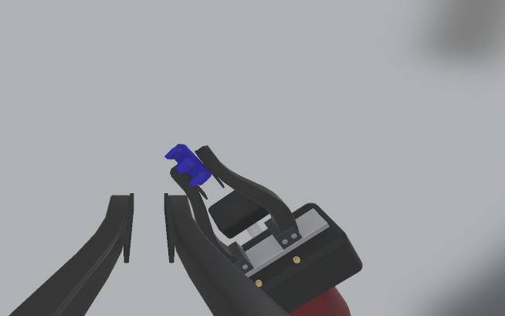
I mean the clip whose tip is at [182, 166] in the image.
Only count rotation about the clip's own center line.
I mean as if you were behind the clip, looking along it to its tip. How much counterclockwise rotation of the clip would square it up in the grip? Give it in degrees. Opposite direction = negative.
8
